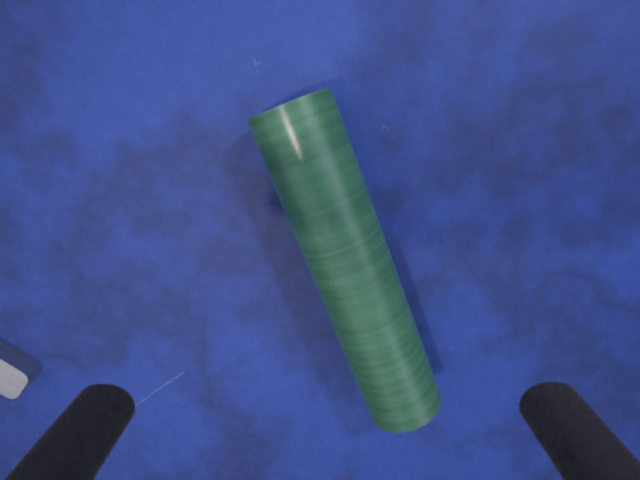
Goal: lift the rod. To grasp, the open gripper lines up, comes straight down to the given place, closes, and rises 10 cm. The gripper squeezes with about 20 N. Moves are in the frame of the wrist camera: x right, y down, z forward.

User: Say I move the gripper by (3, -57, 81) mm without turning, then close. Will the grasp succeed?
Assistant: Yes.

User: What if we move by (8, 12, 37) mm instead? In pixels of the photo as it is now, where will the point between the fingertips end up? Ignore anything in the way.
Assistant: (352, 393)
